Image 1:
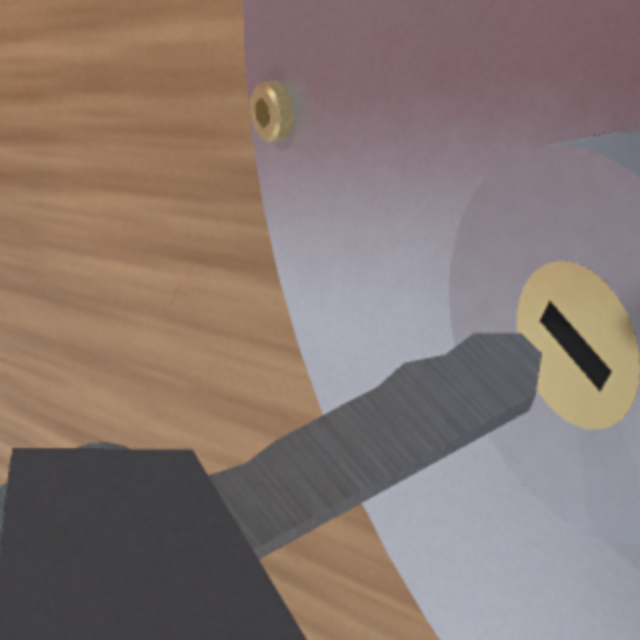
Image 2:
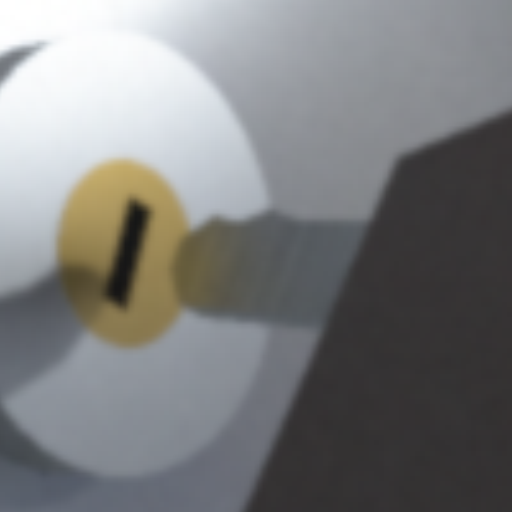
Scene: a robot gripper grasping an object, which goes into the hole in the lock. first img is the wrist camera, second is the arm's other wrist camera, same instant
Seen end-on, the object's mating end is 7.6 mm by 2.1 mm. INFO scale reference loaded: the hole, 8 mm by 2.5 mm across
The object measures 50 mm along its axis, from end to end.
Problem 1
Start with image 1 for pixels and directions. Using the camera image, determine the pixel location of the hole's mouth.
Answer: [575, 345]
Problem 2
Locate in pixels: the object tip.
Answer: [528, 351]
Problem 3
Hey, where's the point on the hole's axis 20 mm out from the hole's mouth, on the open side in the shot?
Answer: [350, 399]
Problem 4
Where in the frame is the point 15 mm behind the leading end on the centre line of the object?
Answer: [369, 437]
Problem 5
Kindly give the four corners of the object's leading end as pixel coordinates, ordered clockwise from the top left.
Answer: [521, 332], [542, 353], [536, 369], [515, 349]
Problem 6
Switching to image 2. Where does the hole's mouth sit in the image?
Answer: [127, 253]
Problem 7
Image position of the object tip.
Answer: [186, 259]
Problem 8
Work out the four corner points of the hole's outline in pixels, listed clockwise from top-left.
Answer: [129, 195], [152, 209], [126, 311], [102, 298]
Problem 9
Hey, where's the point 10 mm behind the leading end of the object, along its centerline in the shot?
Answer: [270, 264]
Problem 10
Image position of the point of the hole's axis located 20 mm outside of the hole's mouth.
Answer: [346, 237]
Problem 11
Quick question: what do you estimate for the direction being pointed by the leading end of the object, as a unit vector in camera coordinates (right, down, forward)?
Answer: [-0.62, 0.12, 0.77]
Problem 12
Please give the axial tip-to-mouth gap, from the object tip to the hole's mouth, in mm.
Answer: 5 mm
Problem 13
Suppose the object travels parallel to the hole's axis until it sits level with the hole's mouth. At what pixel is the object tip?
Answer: [137, 262]
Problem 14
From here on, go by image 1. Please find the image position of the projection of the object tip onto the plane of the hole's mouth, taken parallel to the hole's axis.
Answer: [582, 338]
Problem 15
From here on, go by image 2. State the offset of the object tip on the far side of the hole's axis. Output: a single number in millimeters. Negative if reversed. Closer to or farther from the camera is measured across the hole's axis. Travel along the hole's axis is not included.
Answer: 1
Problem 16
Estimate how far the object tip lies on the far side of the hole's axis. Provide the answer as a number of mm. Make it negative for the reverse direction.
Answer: 1
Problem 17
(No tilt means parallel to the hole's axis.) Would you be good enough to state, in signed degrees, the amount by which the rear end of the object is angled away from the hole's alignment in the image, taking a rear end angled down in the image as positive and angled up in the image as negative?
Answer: +4.1°
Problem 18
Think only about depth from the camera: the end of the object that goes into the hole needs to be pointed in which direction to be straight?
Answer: Toward the camera
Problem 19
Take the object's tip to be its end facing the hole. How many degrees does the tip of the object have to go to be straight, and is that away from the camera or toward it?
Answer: 13.0°, toward the camera
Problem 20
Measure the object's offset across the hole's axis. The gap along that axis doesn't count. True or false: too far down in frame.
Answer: True
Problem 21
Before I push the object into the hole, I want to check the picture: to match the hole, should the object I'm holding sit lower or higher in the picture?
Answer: higher
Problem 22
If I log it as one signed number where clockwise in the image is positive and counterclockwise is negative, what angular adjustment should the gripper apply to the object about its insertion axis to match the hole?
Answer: -2.3°
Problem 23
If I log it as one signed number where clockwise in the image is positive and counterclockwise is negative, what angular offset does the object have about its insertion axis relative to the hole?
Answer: 2.3°
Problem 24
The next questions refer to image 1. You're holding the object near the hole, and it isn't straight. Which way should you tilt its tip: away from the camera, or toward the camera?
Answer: away
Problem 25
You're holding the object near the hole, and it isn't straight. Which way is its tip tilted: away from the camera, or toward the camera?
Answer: toward
